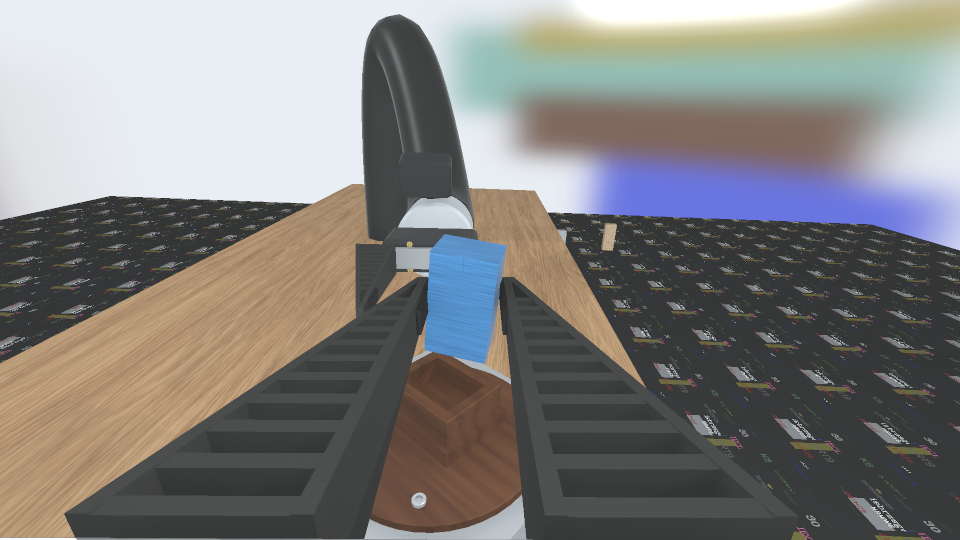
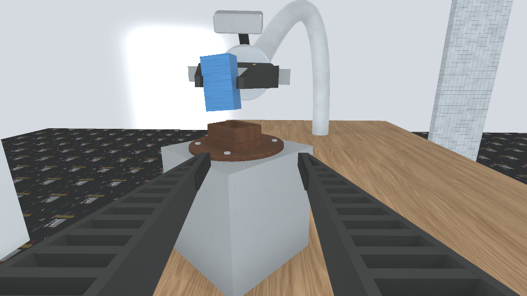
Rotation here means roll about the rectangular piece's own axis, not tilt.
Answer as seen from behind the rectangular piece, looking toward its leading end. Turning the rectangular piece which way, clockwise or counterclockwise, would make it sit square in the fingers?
Counterclockwise
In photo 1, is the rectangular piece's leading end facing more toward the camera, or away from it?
Away
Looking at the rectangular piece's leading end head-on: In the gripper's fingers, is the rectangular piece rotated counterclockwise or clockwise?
Counterclockwise
